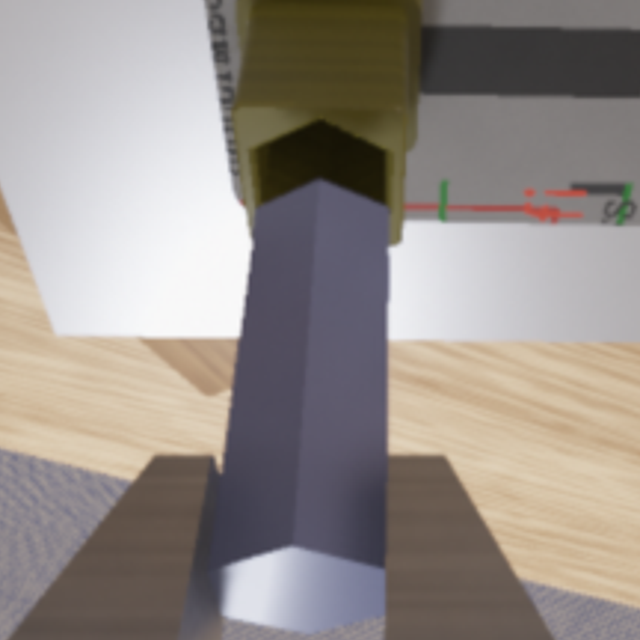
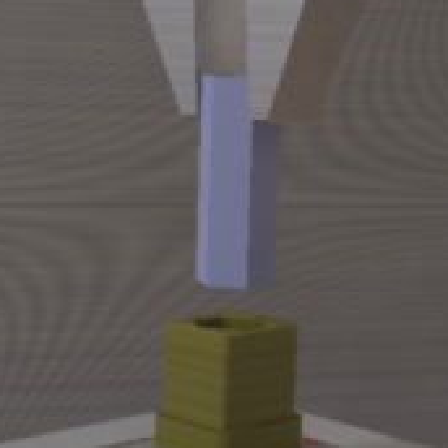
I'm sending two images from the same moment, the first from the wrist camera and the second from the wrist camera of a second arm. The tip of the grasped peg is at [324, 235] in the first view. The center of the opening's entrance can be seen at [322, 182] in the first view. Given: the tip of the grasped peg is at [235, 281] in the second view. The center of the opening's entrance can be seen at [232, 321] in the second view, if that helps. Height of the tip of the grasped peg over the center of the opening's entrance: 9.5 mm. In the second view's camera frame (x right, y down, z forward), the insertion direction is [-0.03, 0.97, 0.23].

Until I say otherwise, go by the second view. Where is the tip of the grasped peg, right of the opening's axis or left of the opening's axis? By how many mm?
right, 0.4 mm

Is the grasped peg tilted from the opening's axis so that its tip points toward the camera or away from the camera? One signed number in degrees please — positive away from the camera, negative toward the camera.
1
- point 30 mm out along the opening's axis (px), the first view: [306, 369]
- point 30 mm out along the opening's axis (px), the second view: [236, 190]
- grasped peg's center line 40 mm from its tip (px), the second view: [241, 102]
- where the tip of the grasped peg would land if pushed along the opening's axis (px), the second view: [233, 322]
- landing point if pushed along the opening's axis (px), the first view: [328, 183]
